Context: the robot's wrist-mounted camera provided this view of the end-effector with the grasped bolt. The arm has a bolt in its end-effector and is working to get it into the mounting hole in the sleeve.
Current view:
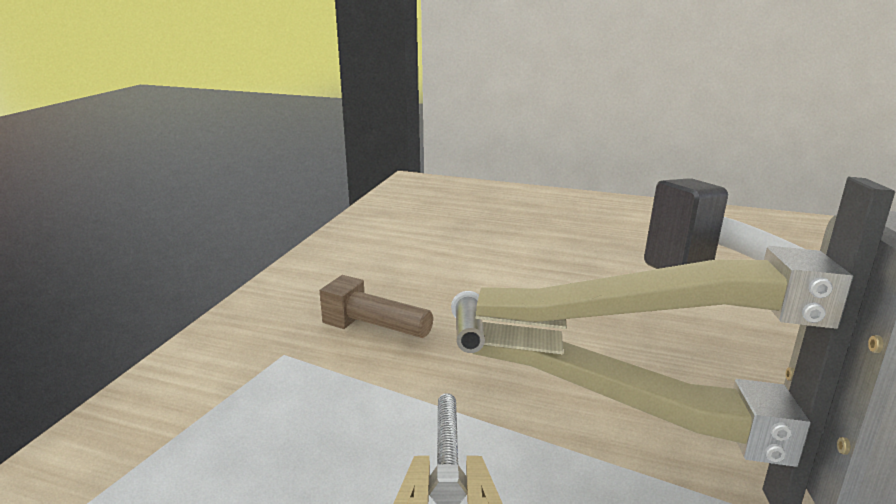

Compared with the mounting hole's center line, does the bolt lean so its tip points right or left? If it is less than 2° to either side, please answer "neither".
neither

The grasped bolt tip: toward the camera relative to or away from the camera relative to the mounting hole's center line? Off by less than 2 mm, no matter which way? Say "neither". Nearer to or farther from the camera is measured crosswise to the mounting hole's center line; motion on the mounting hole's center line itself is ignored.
Away

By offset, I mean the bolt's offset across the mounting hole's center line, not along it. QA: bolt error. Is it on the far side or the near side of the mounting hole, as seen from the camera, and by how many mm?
Far side, 17.6 mm

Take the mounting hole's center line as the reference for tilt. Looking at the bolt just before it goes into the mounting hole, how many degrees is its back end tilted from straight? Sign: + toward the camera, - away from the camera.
-4°
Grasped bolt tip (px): (446, 400)
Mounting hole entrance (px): (470, 340)
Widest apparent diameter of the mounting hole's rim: 20 px
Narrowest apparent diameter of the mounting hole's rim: 17 px
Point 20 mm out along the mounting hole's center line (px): (473, 372)
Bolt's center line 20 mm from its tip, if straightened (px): (447, 438)
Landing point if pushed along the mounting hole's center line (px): (446, 389)
